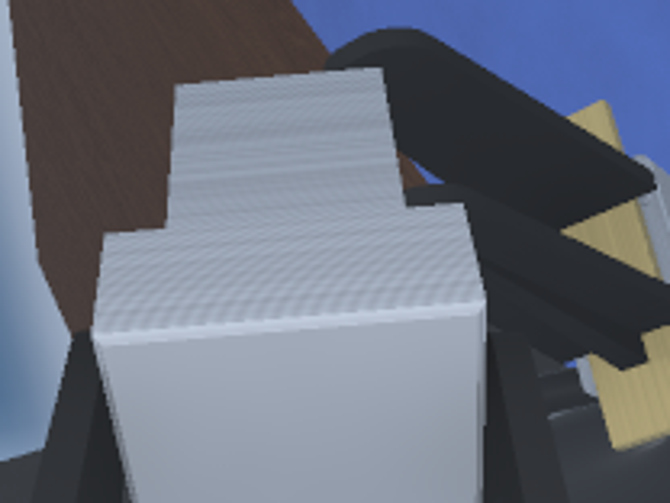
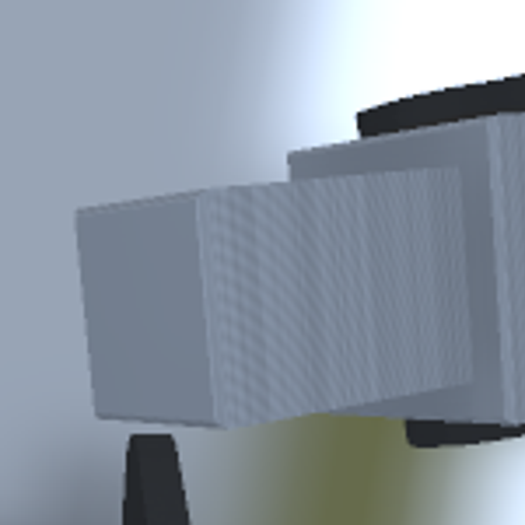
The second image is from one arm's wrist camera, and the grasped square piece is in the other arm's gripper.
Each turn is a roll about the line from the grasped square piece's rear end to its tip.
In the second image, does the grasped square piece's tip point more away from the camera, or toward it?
toward

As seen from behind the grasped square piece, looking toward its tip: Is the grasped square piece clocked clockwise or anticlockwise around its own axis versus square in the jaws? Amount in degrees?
anticlockwise, 5°
